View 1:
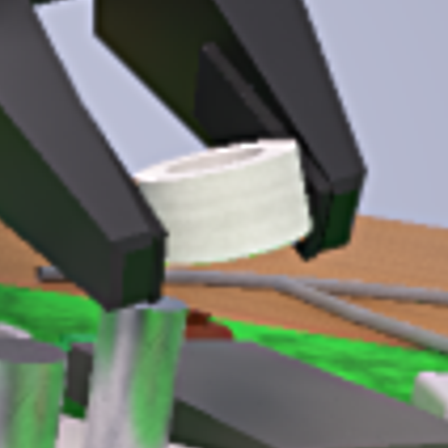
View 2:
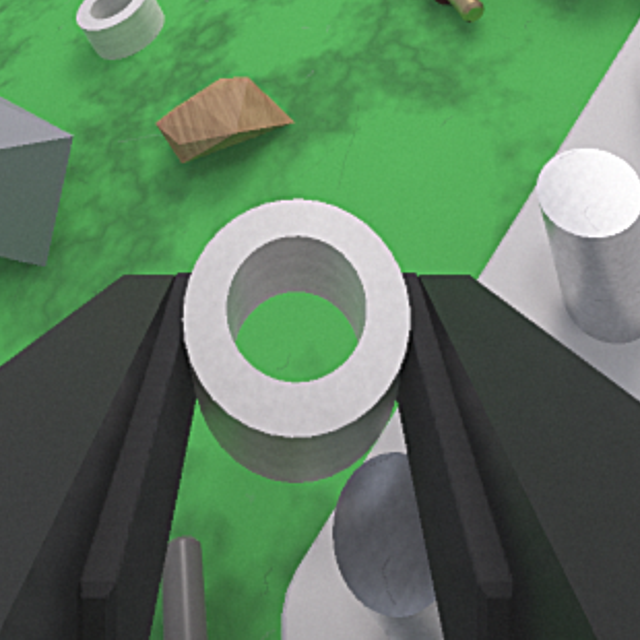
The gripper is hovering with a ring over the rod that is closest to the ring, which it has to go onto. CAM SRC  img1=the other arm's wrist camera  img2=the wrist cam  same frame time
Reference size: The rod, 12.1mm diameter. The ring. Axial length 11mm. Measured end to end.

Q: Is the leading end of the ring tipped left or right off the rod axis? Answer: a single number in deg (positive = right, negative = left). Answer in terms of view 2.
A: -18
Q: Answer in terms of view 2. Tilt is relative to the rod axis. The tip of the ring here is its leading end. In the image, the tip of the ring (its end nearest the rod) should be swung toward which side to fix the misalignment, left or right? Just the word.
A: right
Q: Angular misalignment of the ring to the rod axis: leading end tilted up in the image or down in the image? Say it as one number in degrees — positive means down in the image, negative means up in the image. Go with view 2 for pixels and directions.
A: -4
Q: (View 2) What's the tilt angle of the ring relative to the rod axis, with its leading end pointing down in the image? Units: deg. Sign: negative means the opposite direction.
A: -4
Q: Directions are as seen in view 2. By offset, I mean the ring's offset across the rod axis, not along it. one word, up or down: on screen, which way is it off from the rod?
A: up
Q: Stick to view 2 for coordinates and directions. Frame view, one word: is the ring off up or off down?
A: up
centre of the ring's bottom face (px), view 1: (230, 243)
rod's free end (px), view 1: (144, 300)
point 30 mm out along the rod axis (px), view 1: (173, 87)
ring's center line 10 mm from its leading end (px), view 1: (216, 170)
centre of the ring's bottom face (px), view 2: (296, 357)
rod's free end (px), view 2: (394, 528)
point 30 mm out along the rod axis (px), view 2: (294, 375)
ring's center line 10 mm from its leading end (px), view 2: (296, 310)
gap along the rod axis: 11 mm
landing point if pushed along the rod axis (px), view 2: (327, 405)
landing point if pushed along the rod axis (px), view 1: (219, 321)
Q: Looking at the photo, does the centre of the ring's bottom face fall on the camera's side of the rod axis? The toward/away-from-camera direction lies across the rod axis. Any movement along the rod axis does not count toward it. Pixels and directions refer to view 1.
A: yes
